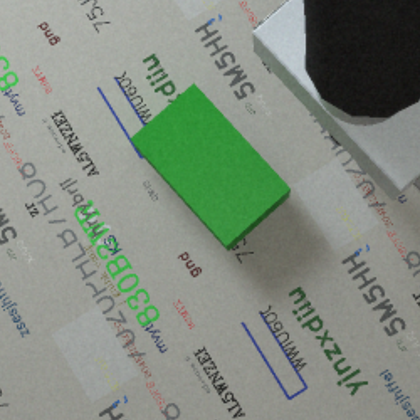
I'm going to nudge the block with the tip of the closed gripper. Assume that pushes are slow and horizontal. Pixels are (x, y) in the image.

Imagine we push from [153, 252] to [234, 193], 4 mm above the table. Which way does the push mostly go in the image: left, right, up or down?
right

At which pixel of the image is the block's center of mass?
[211, 168]

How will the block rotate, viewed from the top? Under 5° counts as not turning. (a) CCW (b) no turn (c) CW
a
